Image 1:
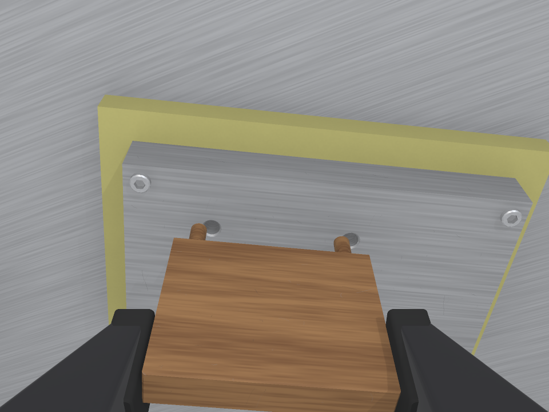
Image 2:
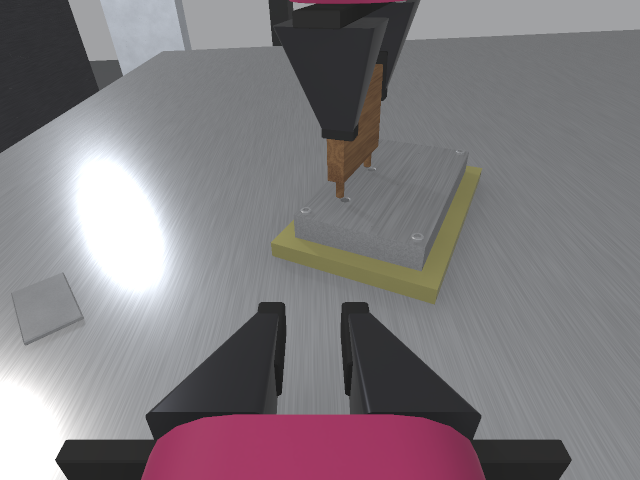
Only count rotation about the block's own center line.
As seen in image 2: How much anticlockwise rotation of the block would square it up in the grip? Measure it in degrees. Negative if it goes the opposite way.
+6

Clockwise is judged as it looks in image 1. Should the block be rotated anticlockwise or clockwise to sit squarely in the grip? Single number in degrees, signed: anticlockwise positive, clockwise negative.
+6

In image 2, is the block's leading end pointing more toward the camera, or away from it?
away
